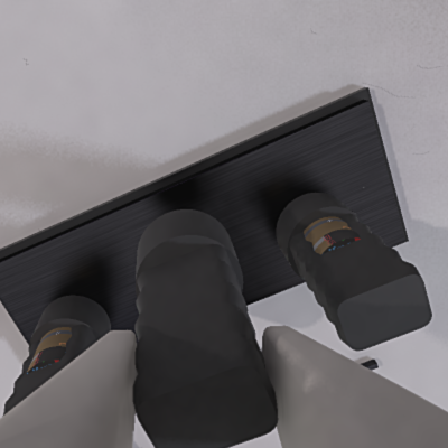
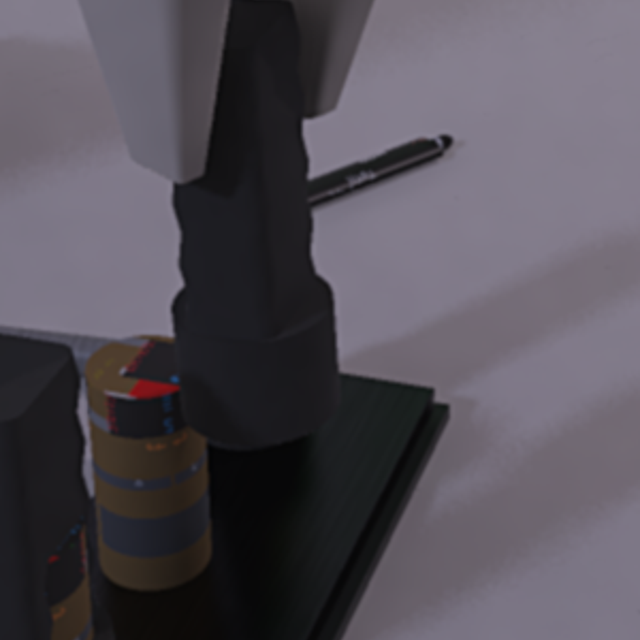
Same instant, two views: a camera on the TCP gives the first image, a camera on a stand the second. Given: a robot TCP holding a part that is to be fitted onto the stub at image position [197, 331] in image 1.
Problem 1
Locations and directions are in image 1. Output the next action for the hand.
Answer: Swing the part's rear end 3.1° to the near side, pivoting on its leading end. Move the part 0.1 cm right and 3.0 cm to the far side. Then guide it straight on.
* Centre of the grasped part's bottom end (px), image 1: (185, 255)
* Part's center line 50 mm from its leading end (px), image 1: (196, 332)
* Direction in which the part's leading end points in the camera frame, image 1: [-0.06, -0.47, 0.88]
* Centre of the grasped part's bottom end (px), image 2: (261, 402)
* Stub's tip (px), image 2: (143, 365)
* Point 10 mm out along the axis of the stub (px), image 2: (141, 325)
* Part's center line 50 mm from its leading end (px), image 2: (242, 180)
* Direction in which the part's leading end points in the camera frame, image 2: [0.02, 0.90, 0.43]
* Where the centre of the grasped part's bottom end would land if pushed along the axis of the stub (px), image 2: (261, 408)
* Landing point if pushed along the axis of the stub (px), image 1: (185, 253)
